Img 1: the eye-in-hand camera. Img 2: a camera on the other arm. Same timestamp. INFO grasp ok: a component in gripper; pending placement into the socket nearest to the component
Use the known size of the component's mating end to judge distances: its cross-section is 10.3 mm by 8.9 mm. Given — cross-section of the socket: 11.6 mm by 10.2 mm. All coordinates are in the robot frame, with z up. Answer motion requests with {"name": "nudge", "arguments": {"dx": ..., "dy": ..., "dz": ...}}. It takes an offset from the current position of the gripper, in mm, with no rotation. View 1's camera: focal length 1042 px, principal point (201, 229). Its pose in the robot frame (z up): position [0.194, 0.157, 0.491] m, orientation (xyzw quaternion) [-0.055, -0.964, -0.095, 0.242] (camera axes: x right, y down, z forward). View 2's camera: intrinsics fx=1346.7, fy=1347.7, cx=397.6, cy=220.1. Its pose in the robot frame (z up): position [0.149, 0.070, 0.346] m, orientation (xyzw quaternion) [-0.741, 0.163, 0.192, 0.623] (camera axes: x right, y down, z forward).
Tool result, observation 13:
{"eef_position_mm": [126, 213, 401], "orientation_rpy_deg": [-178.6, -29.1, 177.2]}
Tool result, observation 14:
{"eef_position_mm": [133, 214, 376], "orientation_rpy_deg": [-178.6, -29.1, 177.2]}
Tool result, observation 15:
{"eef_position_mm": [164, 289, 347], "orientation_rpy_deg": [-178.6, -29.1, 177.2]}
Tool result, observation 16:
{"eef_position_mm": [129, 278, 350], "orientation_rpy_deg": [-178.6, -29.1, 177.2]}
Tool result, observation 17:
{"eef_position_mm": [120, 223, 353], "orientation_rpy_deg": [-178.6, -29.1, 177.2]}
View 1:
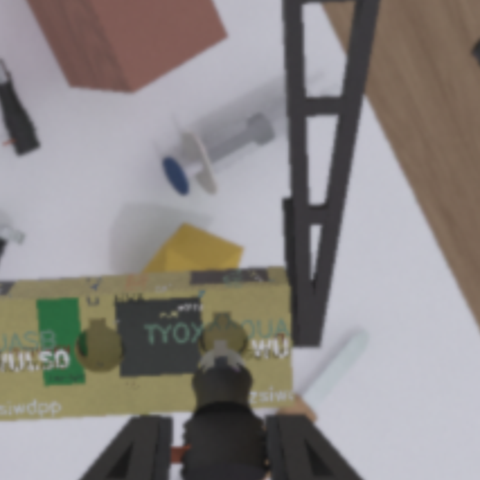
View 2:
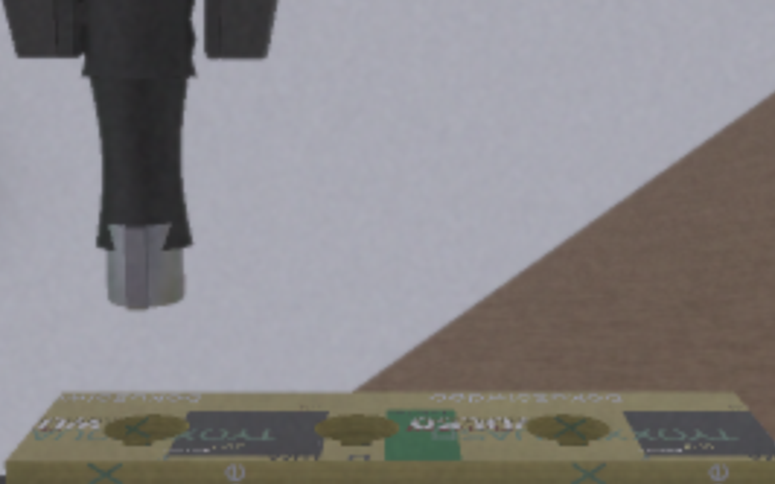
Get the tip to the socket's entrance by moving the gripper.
{"name": "nudge", "arguments": {"dx": -8, "dy": 0, "dz": -13}}
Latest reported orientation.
[-178.6, -29.1, 177.2]
